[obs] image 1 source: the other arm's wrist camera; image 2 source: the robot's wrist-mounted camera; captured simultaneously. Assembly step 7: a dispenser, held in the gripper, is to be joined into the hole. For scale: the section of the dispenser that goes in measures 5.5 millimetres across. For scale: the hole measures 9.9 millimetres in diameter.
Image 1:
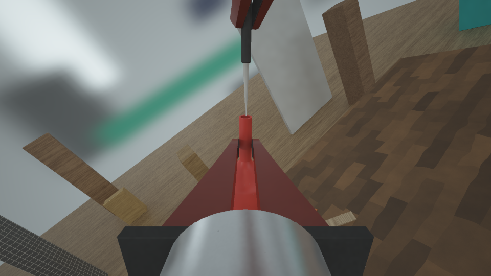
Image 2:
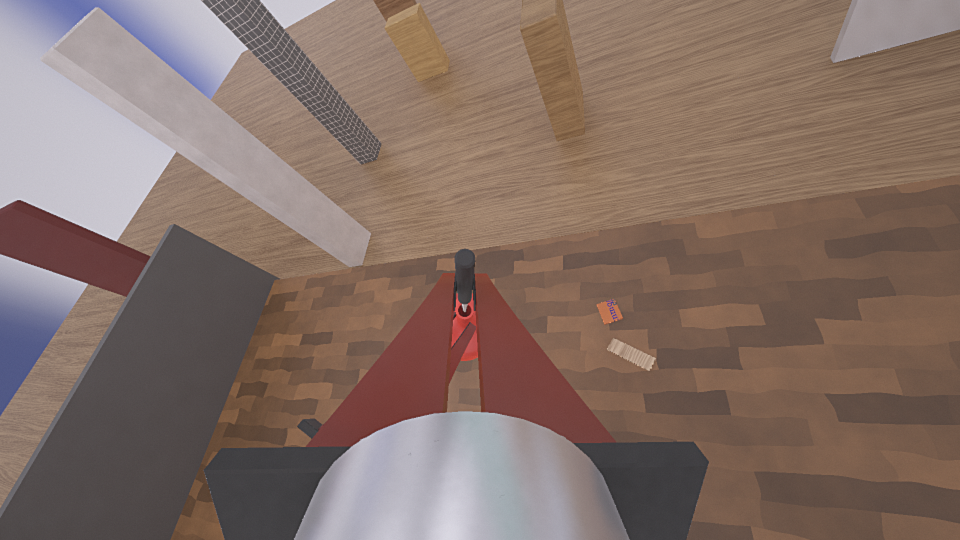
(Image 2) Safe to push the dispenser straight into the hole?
Yes. It's lined up and straight, so slide it straight in.
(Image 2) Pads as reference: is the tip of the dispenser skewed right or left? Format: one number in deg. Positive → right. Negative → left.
0
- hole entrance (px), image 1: (245, 116)
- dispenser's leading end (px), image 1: (246, 115)
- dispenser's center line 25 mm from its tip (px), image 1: (246, 89)
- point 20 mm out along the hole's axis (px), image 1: (245, 96)
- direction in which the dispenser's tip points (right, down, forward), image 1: [0.00, 0.91, 0.42]
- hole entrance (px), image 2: (464, 310)
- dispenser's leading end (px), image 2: (464, 311)
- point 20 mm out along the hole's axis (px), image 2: (464, 305)
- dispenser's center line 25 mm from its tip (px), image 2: (464, 304)
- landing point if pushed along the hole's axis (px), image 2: (464, 311)
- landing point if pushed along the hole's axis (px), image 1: (246, 117)
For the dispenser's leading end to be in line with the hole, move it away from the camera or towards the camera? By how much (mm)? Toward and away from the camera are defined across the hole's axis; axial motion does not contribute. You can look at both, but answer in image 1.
0.9 mm away
